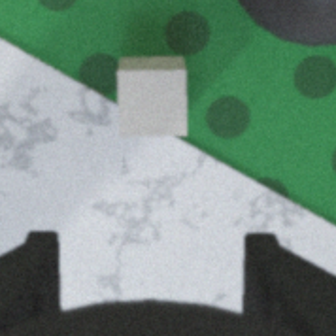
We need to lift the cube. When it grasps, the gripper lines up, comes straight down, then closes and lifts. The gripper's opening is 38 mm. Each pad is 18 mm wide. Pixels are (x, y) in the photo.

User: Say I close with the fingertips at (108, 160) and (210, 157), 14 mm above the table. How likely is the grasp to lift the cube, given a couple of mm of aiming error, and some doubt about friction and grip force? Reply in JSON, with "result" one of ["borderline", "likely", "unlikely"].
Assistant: {"result": "unlikely"}
